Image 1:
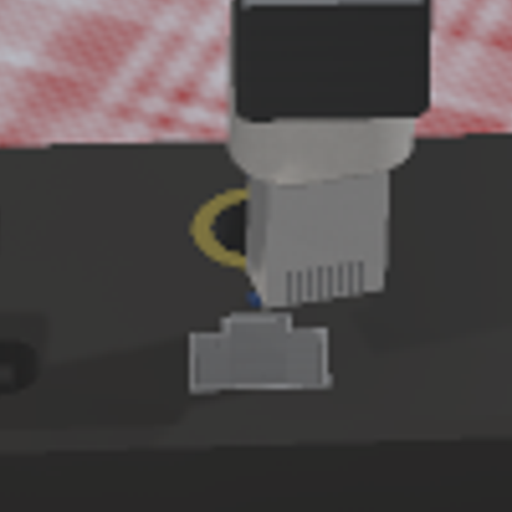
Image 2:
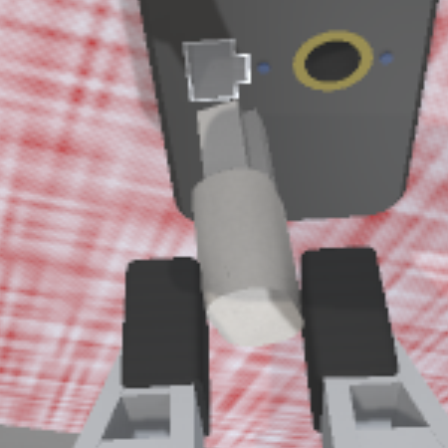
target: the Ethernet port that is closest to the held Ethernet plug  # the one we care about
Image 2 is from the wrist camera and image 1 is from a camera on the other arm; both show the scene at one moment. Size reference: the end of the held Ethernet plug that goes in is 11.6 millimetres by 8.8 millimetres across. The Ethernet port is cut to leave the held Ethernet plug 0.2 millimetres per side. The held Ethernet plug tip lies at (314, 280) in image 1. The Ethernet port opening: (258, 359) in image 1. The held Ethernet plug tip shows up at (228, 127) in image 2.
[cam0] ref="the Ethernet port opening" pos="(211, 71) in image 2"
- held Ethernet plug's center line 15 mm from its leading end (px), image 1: (319, 147)
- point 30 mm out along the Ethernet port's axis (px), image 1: (255, 104)
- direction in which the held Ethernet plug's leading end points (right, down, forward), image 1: [-0.05, 0.90, 0.44]
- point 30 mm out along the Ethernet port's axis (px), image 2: (217, 218)
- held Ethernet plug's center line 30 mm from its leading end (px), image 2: (251, 289)
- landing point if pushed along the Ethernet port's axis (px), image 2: (226, 94)
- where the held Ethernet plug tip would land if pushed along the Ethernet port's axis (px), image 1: (314, 343)
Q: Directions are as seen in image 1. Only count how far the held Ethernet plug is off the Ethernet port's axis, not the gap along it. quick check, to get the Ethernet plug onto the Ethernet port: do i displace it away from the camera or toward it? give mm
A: toward the camera, 2 mm
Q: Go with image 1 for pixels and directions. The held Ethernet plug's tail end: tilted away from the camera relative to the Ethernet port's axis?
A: yes
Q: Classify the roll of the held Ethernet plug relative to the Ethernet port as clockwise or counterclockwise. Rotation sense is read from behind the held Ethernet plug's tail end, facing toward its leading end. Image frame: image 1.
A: counterclockwise
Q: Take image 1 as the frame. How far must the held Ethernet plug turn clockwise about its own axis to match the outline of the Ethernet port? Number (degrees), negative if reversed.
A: 15
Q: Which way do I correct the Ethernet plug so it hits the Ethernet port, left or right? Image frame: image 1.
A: left
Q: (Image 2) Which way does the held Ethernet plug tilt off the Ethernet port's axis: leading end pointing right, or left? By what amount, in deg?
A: left, 4°
